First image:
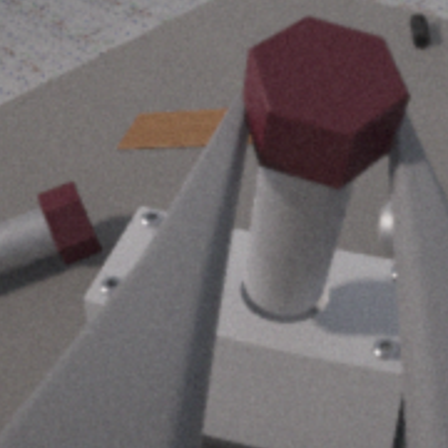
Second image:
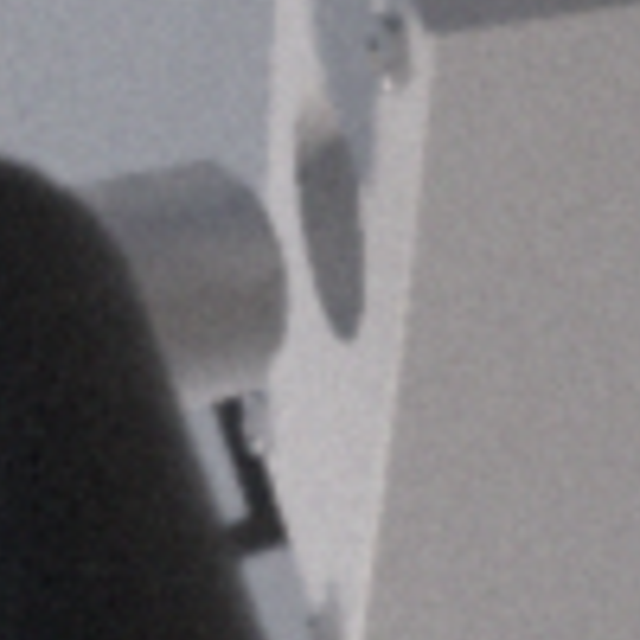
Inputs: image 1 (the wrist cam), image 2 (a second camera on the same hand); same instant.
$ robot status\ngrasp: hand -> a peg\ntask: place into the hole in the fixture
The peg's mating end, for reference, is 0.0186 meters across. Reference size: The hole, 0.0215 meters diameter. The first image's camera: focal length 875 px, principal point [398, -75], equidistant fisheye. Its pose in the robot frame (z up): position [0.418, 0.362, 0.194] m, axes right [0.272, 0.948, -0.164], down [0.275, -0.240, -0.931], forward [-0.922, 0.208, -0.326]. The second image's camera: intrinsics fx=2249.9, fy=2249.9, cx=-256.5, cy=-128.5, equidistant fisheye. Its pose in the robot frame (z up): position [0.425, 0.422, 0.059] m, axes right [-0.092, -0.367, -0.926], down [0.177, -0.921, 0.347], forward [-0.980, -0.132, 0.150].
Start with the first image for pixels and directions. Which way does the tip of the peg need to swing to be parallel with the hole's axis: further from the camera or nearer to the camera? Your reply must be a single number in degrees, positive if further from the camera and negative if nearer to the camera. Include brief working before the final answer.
If it were straight, the peg would be seen about 44° from end-on
It's seen about 31° from end-on
Its back end leans 44 - 31 = 13° nearer to the camera, so its tip points further from the camera
=> -13
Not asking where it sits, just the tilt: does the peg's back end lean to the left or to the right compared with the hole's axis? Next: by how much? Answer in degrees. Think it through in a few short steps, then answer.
Tip at [283, 284]
50 mm back along its center line: [311, 152]
If it were straight, that would be at [292, 108]
The difference has a component of 21.2 px to the right
At about 5.17 px/mm, that's 21.2 / 5.17 = 4.1 mm
Its back end leans asin(4.1 / 50) = 5° that way, so its tip points to the left
=> Right, 5°
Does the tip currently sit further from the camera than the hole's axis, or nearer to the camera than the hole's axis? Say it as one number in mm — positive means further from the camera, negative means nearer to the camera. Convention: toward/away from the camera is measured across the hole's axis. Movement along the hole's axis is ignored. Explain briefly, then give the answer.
The first image: tip at [283, 284], hole at [284, 291]
The second image: tip at [245, 271], hole at [328, 213]
Let g be the gap along the axis, d the offset away from the first image's camera, and s the offset to the right in the first image
s ≈ -0.4 mm
In the first image it looks 1.5 mm out along the axis: 0.69 g + 0.72 d = 1.5
In the second image it looks 7.1 mm out along the axis: 0.97 g + 0.2 d - 0.12 s = 7.1
Solving: g = 8.5 mm, d = -6.1 mm
=> -6.1
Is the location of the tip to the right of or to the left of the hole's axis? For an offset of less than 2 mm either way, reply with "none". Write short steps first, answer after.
Tip at [283, 284], hole at [284, 291]
Gap along the axis ≈ 8.5 mm
Pushed straight in, it lands at [282, 309]
Its miss has a component of 1.7 px to the left
Scale that way ≈ 4.19 px/mm
Offset = 1.7 / 4.19 = 0.4 mm
=> none
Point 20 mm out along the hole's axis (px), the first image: [287, 231]
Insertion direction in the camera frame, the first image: [-0.11, 0.92, 0.37]
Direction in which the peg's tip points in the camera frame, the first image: [-0.20, 0.80, 0.57]
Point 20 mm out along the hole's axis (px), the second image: [88, 249]
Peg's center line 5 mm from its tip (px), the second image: [188, 284]
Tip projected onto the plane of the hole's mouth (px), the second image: [349, 255]
